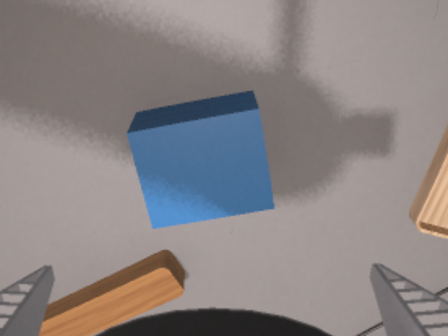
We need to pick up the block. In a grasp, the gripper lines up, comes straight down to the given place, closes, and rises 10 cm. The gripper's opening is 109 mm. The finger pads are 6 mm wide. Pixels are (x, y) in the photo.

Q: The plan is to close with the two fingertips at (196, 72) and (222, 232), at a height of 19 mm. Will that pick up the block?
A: Yes
